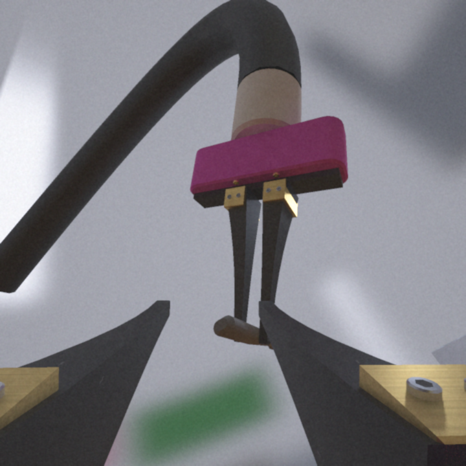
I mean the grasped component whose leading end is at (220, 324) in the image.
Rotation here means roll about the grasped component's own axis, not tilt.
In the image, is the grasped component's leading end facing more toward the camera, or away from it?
toward

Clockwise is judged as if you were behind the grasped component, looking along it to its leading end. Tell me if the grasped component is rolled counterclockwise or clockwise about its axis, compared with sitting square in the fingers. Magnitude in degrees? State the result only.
clockwise, 30.2°
